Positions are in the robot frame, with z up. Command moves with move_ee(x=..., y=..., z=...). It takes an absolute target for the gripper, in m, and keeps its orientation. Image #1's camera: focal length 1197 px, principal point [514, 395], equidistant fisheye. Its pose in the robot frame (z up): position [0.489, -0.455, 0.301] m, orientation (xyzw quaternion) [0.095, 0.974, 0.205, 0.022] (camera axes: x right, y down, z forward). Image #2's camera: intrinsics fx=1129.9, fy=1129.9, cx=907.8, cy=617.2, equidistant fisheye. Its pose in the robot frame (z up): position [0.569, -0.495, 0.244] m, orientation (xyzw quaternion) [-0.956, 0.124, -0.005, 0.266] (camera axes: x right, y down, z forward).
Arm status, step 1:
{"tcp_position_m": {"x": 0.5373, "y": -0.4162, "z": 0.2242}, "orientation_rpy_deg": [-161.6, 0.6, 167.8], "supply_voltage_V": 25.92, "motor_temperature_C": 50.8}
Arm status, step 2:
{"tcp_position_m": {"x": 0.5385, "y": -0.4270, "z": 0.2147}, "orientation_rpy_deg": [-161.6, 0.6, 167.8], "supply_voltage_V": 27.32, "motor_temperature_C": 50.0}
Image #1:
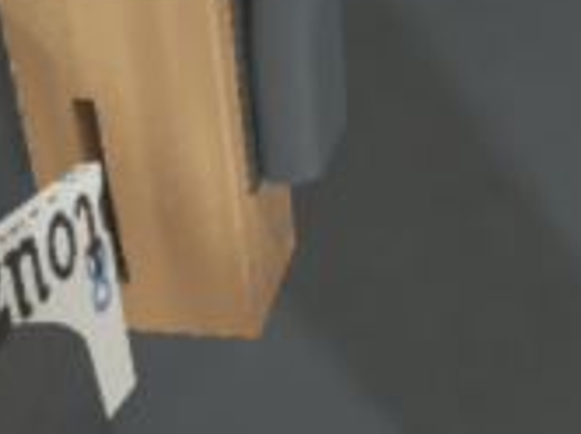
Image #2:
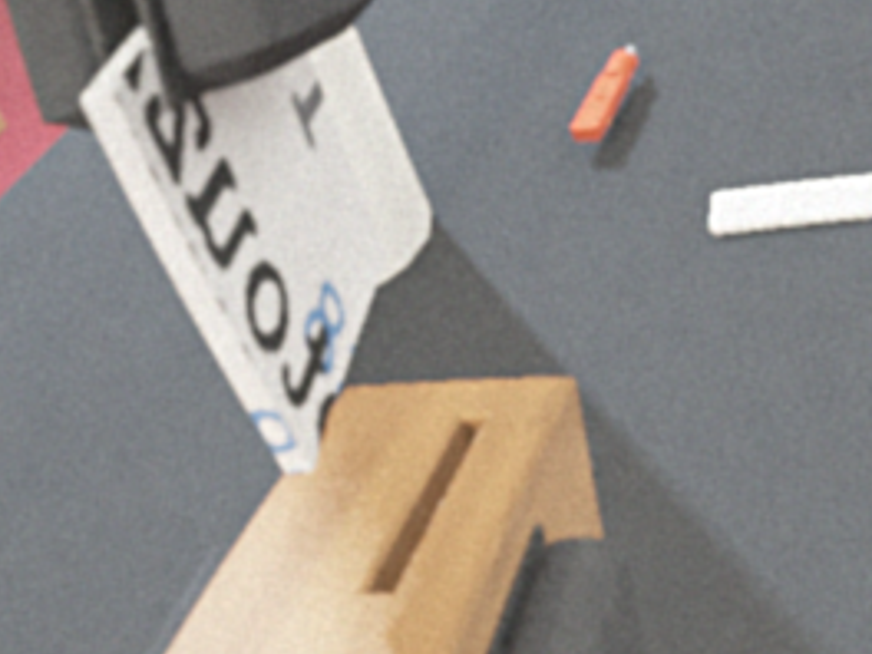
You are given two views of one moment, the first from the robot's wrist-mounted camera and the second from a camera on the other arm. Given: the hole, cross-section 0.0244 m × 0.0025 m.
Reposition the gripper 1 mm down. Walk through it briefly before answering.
Now at {"x": 0.5385, "y": -0.4270, "z": 0.2147}
Move by {"x": 0.0000, "y": 0.0000, "z": -0.0010}
x: 0.5385 + 0.0000 = 0.5385
y: -0.4270 + 0.0000 = -0.4270
z: 0.2147 - 0.0010 = 0.2137
Final answer: move_ee(x=0.5385, y=-0.4270, z=0.2137)

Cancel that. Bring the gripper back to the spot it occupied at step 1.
move_ee(x=0.5373, y=-0.4162, z=0.2242)

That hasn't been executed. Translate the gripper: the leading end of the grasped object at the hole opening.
move_ee(x=0.5416, y=-0.4329, z=0.2031)
